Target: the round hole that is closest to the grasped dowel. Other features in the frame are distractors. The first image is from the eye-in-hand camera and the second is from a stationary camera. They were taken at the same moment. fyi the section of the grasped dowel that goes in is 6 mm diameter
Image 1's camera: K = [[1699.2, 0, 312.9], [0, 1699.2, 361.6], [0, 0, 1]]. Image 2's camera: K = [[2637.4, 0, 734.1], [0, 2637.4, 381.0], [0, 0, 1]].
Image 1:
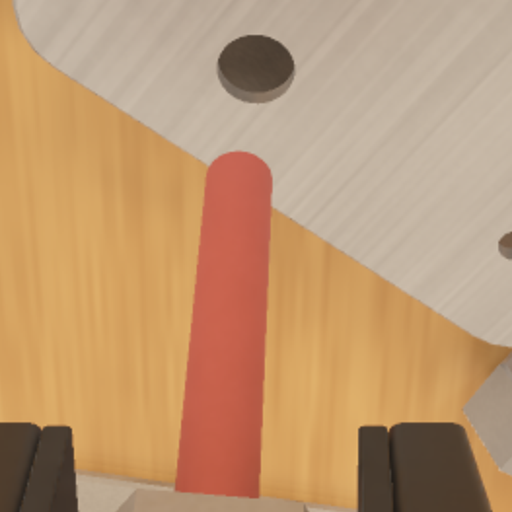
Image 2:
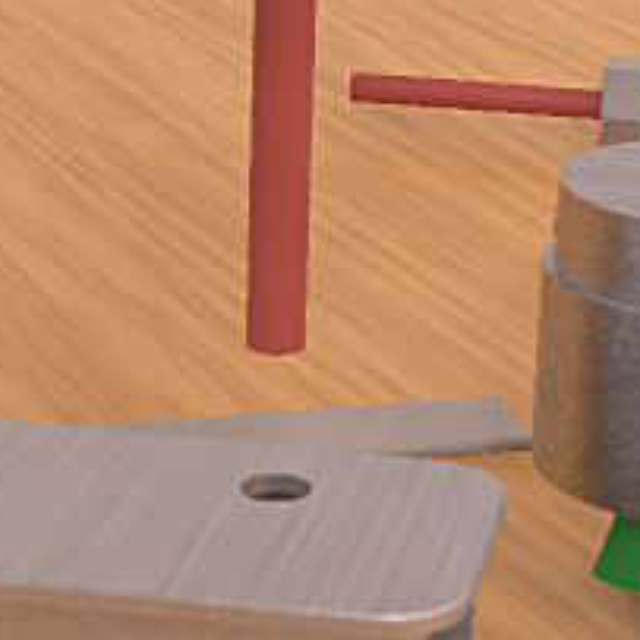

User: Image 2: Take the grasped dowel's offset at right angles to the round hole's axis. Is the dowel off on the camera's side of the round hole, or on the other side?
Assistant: the other side
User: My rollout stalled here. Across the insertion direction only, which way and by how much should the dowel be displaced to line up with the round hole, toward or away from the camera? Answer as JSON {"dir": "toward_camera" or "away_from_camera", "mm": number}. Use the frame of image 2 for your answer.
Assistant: {"dir": "toward_camera", "mm": 3.2}
